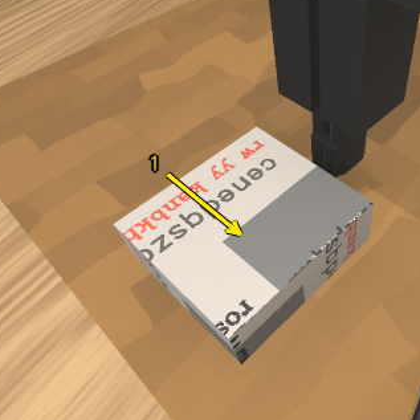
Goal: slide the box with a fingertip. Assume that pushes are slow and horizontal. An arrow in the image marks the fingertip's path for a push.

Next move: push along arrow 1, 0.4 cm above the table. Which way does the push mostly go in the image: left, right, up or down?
right

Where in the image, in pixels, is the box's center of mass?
(250, 232)

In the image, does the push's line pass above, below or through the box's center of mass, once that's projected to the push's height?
Through it

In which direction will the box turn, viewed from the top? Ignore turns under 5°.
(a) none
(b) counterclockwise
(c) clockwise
a
